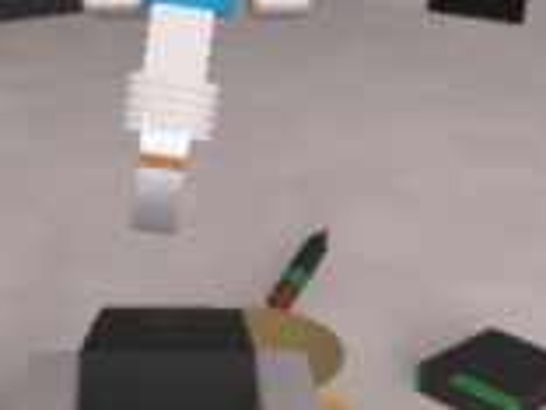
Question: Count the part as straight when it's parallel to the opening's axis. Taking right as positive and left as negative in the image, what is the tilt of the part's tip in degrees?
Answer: -8°

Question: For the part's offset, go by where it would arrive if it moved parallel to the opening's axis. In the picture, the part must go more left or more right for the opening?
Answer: More right

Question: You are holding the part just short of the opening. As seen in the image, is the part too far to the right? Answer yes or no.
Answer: No
